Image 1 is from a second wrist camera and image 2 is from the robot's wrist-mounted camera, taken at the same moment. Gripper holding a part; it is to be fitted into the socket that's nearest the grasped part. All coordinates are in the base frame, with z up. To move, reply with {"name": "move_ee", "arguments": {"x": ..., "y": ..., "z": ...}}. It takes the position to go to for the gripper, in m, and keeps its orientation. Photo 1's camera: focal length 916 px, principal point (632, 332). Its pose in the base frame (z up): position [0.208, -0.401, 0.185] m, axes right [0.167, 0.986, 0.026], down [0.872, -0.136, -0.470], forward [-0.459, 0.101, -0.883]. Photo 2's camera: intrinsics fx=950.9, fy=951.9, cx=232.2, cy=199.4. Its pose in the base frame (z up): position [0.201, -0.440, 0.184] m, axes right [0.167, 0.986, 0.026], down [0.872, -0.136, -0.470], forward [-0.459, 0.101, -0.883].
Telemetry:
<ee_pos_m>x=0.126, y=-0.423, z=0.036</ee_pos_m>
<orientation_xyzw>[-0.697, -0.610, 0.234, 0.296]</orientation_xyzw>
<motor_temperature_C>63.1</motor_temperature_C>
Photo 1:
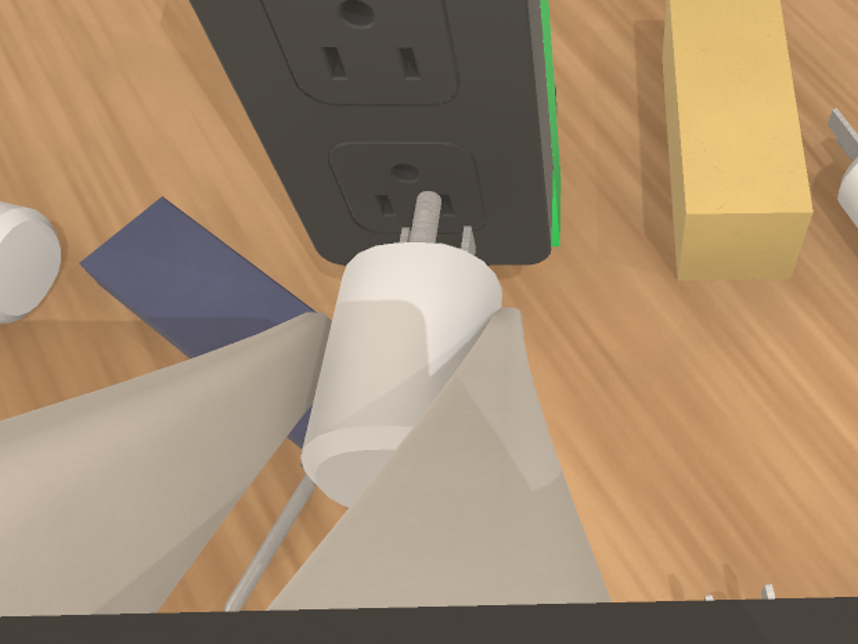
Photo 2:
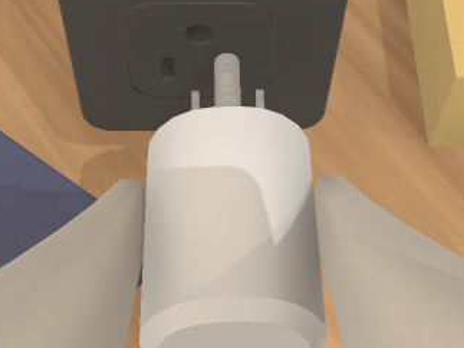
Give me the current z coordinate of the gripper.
0.036

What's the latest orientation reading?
[-0.697, -0.610, 0.234, 0.296]

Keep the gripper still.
{"name": "move_ee", "arguments": {"x": 0.126, "y": -0.423, "z": 0.036}}
